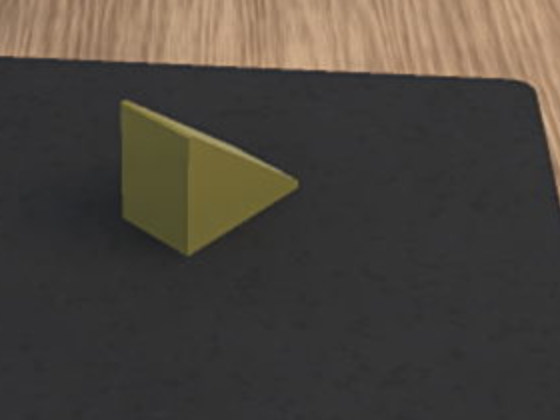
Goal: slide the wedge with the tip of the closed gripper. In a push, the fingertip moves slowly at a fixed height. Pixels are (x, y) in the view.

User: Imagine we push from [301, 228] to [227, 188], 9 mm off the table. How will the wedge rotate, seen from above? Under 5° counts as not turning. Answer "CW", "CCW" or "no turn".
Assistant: CCW
